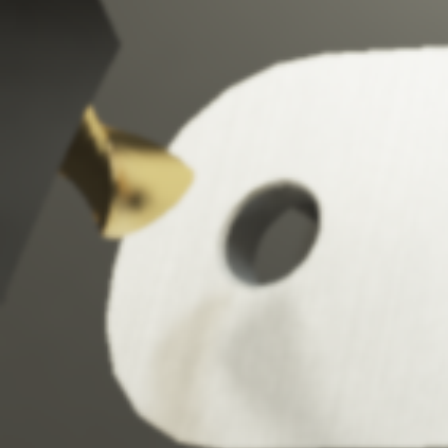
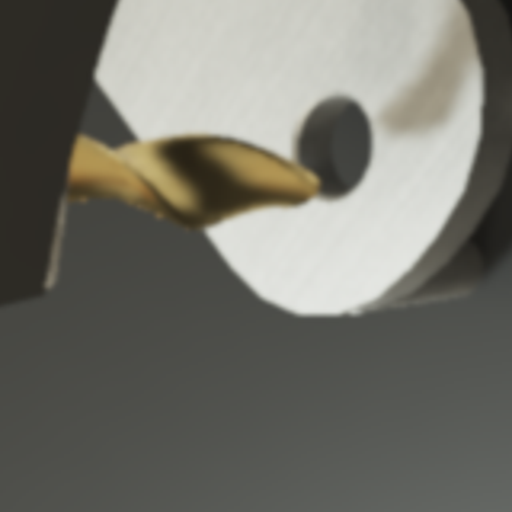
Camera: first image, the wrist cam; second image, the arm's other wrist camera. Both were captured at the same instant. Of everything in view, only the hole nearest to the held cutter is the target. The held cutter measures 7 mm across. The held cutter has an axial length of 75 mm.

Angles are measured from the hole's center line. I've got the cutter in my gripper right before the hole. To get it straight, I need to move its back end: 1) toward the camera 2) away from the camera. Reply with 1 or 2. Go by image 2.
1
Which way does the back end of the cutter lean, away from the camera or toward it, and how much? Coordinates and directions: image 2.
Away from the camera, 5 degrees.
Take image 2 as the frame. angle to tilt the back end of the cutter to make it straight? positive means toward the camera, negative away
+5°
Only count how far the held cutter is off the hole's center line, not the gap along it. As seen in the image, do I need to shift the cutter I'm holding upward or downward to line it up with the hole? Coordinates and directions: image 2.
upward
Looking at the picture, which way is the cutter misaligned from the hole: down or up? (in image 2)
Down
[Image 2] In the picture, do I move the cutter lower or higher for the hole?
Move it higher in the picture.
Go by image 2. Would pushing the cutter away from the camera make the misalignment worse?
No
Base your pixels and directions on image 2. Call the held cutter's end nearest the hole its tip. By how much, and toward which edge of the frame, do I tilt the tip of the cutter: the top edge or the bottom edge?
7° toward the top edge
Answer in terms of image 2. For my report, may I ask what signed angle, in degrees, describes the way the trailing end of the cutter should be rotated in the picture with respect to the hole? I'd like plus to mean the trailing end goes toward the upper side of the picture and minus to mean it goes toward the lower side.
-7°
